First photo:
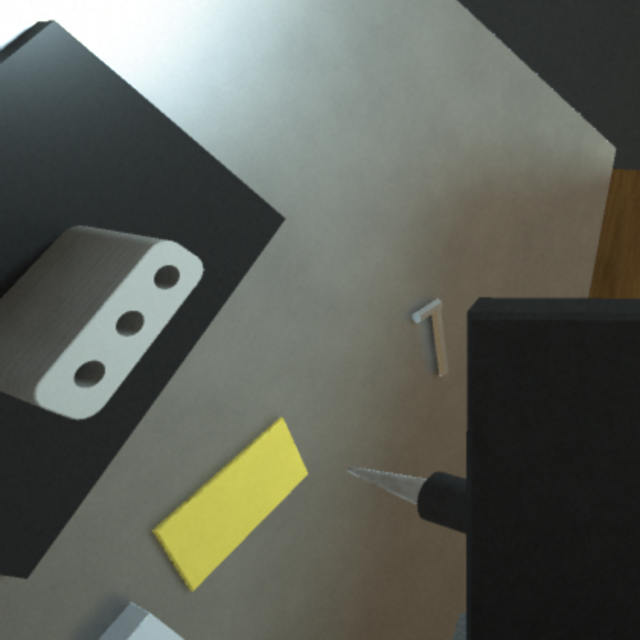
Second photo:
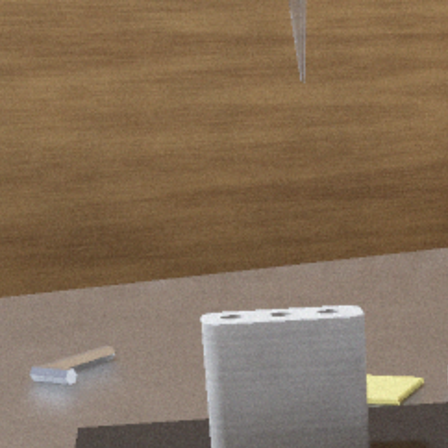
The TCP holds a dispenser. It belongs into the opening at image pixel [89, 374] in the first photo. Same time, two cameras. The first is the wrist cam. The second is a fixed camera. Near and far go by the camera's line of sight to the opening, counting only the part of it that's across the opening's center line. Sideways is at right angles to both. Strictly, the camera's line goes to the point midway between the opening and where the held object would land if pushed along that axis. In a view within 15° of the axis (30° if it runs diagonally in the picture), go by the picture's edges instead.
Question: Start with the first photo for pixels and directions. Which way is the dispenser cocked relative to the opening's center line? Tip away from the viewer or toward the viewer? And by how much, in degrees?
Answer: Away, 2 deg
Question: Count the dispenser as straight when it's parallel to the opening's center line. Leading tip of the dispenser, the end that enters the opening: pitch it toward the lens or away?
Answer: Toward the lens
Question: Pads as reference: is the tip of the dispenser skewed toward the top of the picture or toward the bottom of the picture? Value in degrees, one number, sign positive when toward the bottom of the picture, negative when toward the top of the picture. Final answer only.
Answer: 0
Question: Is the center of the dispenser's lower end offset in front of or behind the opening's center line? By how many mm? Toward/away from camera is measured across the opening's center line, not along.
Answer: Behind, 31 mm
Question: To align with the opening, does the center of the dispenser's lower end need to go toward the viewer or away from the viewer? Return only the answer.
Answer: Toward
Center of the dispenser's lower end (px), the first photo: [349, 469]
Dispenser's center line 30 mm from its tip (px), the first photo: [444, 499]
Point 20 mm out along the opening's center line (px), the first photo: [137, 390]
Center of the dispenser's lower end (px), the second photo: [302, 82]
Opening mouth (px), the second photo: [328, 311]
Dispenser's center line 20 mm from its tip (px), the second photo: [298, 10]
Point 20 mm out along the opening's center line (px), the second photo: [325, 242]
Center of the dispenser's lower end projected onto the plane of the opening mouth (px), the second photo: [313, 294]
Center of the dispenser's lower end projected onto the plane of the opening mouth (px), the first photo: [187, 412]
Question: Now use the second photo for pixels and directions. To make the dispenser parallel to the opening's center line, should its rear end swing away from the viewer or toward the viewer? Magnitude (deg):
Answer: Away, 3 deg
